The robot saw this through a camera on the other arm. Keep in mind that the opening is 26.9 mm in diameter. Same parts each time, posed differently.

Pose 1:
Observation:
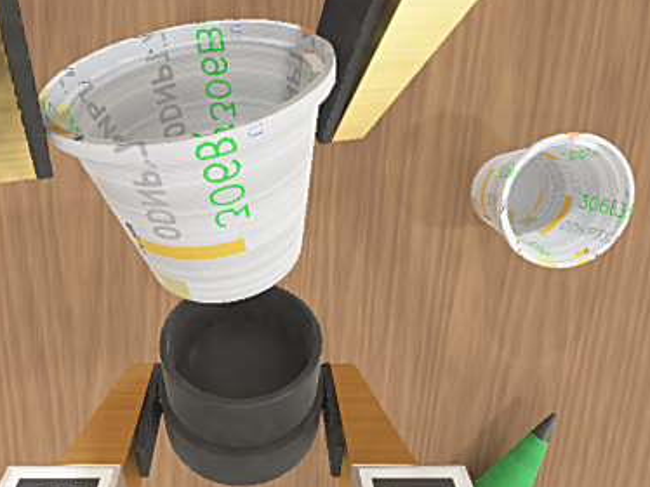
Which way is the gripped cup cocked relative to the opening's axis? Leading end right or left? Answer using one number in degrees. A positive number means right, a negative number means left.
8
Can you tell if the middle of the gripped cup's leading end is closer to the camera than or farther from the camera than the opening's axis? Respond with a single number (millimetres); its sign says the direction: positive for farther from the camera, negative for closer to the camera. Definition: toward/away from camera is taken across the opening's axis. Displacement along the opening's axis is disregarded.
-0.1
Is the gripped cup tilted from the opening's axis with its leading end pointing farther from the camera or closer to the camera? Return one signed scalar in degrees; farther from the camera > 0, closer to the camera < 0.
3

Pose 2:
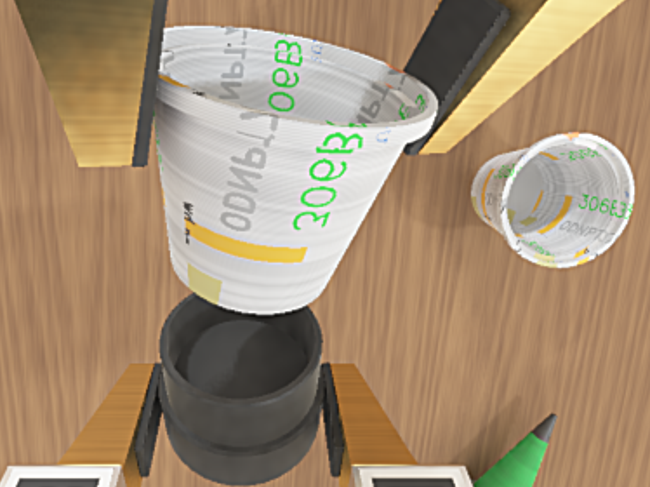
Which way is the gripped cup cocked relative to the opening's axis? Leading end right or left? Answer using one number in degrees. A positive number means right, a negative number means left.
-9
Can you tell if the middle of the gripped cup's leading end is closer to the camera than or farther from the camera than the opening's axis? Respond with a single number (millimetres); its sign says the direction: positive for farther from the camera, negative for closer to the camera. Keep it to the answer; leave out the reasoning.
-4.1
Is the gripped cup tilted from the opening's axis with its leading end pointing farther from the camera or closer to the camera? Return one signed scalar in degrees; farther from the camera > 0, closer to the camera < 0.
-3

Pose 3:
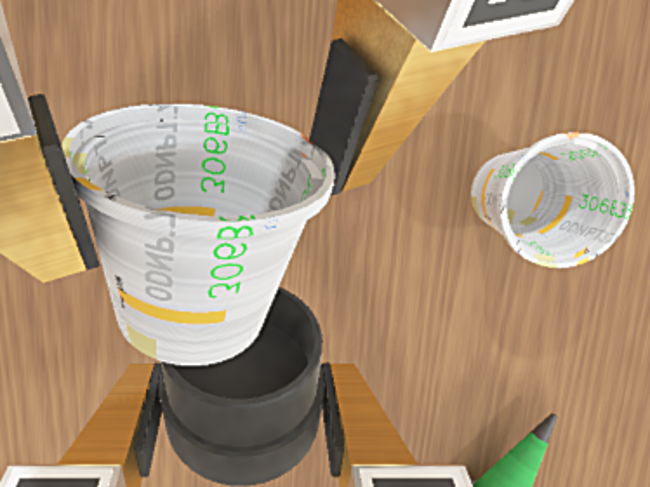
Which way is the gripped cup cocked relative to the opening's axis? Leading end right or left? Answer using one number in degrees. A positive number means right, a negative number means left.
-8
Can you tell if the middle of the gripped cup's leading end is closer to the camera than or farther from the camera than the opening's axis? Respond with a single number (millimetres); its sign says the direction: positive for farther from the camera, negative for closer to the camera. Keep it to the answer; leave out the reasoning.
-2.9
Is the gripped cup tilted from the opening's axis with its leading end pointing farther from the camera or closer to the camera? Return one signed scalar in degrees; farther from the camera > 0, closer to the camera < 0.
-3

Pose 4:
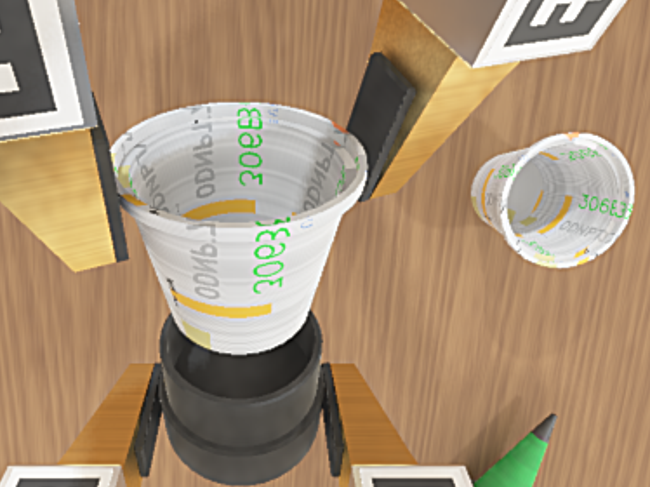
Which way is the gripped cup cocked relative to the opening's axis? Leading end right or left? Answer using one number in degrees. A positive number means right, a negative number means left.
0
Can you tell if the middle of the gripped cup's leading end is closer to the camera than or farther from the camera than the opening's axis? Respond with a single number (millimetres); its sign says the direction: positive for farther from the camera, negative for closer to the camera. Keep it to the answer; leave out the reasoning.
0.0
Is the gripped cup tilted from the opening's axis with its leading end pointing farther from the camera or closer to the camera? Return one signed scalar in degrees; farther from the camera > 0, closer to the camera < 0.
0

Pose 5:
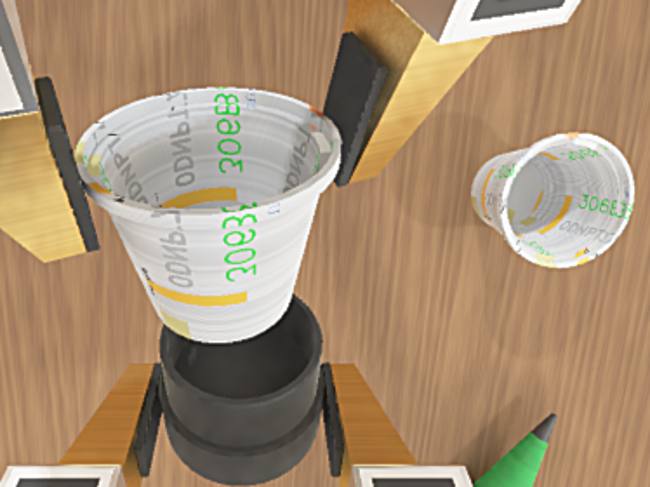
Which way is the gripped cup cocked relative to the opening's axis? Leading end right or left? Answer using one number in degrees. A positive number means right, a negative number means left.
1
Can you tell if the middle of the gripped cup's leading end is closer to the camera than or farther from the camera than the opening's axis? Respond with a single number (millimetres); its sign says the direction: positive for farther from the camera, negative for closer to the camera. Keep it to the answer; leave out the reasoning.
0.9
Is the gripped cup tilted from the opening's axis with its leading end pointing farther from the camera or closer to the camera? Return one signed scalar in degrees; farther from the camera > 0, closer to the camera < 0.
1

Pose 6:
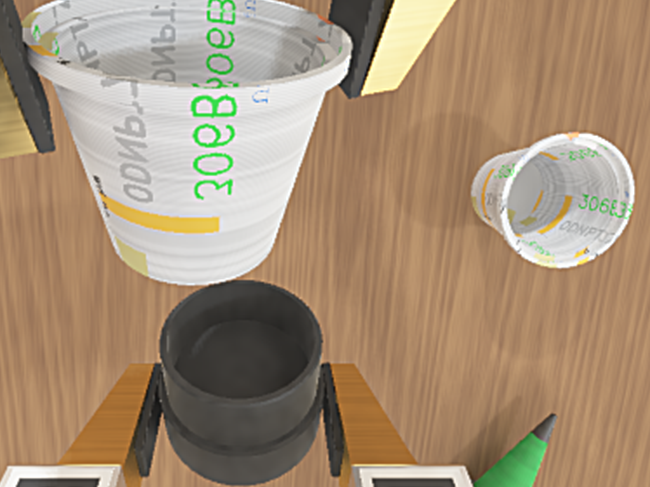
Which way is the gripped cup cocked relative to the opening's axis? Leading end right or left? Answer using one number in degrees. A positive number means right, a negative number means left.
-4
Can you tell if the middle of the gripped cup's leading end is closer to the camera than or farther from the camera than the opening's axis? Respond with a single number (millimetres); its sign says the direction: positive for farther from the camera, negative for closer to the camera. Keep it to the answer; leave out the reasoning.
-1.7
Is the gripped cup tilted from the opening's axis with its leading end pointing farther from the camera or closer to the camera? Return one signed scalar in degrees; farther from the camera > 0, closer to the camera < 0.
2

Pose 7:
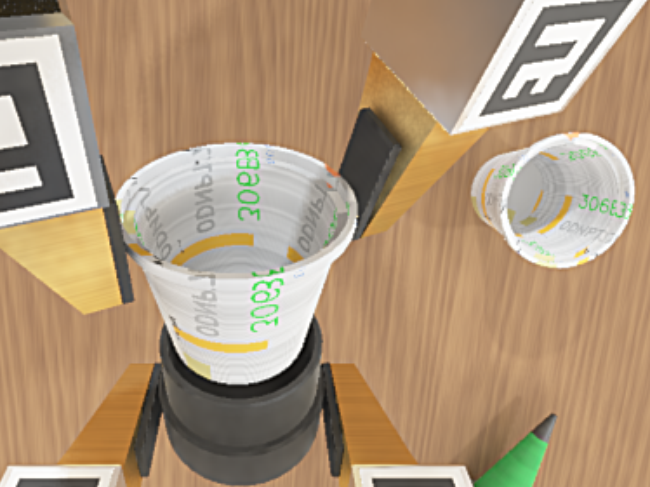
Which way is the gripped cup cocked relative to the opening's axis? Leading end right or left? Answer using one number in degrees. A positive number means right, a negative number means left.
0
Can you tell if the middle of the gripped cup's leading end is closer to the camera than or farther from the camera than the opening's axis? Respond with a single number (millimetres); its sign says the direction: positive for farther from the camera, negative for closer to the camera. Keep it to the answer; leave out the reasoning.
-0.2
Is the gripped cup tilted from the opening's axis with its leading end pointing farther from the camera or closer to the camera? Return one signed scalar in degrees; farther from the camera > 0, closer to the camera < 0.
0

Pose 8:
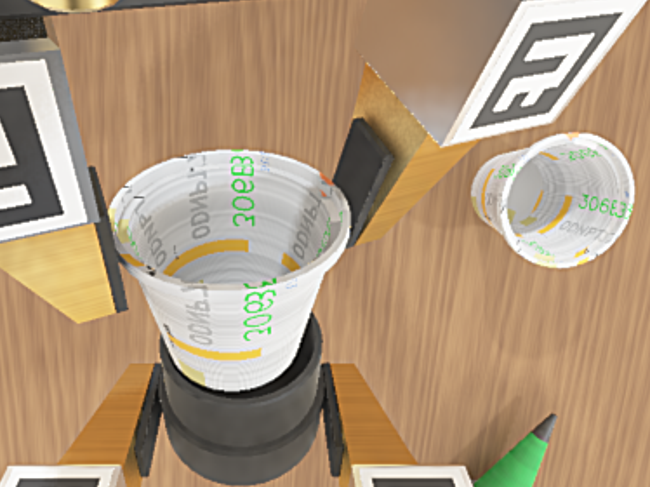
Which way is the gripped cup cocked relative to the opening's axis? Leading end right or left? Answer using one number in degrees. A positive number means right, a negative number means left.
0
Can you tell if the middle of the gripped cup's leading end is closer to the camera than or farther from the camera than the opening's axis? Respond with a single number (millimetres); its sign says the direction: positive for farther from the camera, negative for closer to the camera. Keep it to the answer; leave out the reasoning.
-0.5
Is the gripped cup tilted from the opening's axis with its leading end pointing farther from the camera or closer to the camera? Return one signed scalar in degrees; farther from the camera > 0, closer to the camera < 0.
0
